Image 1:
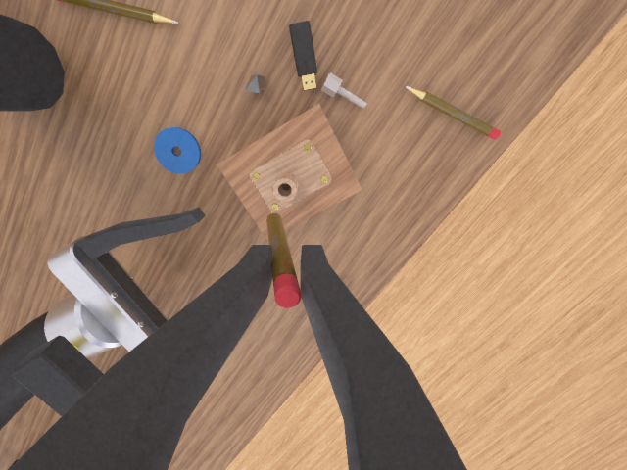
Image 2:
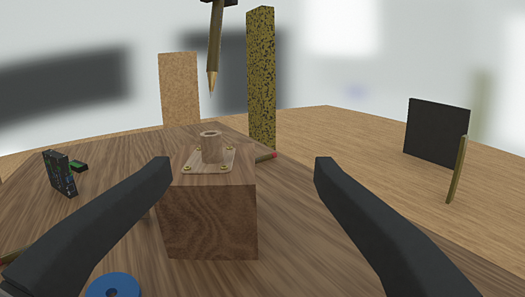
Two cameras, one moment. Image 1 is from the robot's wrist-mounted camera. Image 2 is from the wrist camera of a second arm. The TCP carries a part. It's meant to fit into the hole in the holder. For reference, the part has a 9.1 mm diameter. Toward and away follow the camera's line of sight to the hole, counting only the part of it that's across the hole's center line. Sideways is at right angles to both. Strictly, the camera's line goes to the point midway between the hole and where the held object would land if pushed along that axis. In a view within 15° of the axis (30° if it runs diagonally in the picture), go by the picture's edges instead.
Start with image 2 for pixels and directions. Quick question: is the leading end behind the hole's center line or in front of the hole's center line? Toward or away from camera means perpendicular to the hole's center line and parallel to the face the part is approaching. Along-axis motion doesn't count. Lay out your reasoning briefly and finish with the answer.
Image 2: leading end at (210, 98), hole at (210, 133)
Image 1: leading end at (272, 211), hole at (284, 190)
Let g be the gap along the axis, d the offset away from image 2's camera, and s the offset to the right in image 2
s ≈ 2.0 mm
In image 2 it looks 25.2 mm out along the axis: 0.97 g + 0.25 d = 25.2
In image 1 it looks 15.7 mm out along the axis: 0.25 g - 0.85 d + 0.46 s = 15.7
Solving: g = 28.3 mm, d = -9.1 mm
So: In front
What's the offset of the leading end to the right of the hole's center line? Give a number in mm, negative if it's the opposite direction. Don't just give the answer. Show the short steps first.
Leading end at (210, 98), hole at (210, 133)
Gap along the axis ≈ 28.3 mm
Pushed straight in, it lands at (213, 135)
Its miss has a component of 2.6 px to the right
Scale that way ≈ 1.3 px/mm
Offset = 2.6 / 1.3 = 2.0 mm
So: 2.0
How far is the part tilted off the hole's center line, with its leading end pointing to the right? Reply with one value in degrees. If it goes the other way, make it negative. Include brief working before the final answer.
Leading end at (210, 98)
50 mm back along its center line: (215, 31)
If it were straight, that would be at (208, 29)
The difference has a component of 7.3 px to the right
At about 1.38 px/mm, that's 7.3 / 1.38 = 5.3 mm
Its back end leans asin(5.3 / 50) = 6° that way, so its leading end points to the left
So: -6
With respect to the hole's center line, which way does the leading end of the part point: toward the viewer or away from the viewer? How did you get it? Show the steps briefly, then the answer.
If it were straight, the part would be seen about 84° from end-on
It's seen about 92° from end-on
Its back end leans 92 - 84 = 8° away from the viewer, so its leading end points toward the viewer
So: Toward
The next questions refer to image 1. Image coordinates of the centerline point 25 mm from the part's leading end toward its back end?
(274, 223)
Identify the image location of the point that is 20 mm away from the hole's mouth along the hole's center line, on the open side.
(282, 197)
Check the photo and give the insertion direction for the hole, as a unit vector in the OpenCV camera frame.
[0.00, -0.37, 0.93]
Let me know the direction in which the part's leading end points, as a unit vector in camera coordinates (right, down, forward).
[-0.18, -0.36, 0.92]
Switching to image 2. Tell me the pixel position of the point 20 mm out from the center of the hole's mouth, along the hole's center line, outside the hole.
(208, 107)
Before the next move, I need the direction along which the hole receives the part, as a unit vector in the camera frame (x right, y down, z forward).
[0.02, 0.95, 0.32]
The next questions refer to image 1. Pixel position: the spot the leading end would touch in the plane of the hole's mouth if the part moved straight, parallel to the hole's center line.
(277, 199)
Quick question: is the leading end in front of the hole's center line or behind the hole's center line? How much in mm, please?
9.0 mm behind
